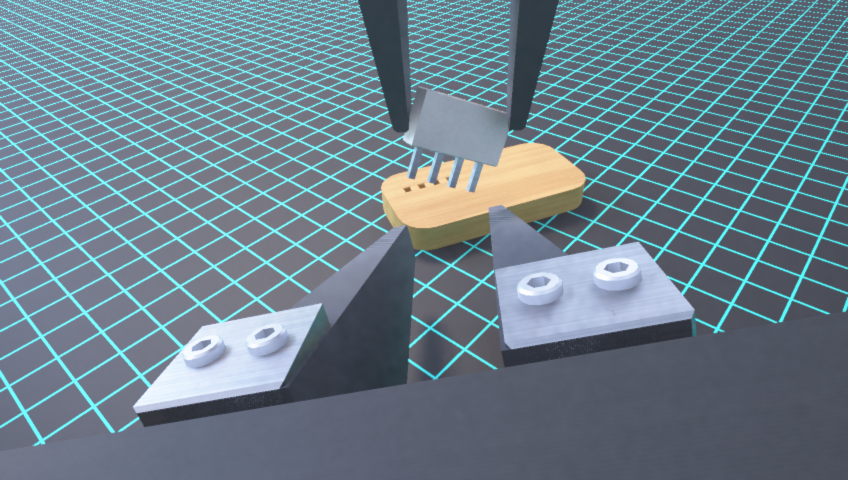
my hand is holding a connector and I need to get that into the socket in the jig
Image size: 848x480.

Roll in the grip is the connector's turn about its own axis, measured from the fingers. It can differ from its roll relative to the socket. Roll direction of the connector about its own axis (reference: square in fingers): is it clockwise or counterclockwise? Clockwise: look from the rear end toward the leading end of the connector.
Counterclockwise

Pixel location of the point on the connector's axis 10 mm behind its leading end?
(454, 142)

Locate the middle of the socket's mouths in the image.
(429, 184)

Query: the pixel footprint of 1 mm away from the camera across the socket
1.6

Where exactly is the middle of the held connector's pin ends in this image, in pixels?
(441, 184)

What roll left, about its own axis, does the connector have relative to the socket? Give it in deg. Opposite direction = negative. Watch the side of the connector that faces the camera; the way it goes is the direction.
4

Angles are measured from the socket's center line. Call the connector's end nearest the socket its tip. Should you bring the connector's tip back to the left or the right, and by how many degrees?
The right, 19°

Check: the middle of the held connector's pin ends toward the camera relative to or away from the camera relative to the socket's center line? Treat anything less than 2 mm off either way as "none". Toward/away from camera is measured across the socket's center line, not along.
Toward

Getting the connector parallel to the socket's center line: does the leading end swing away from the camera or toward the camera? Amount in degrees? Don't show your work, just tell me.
Away, 22°

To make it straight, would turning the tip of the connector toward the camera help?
No

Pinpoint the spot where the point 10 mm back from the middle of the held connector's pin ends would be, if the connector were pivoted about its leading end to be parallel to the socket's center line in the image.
(440, 145)

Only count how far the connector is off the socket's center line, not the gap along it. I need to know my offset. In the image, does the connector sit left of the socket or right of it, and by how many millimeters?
Right of it, 3.1 mm

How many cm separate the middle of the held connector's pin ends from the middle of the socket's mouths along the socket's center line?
2.96 cm

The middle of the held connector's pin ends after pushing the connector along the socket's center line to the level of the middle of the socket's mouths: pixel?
(444, 280)

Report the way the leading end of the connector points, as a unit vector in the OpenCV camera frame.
[-0.28, 0.92, 0.27]

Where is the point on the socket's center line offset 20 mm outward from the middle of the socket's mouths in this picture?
(427, 129)
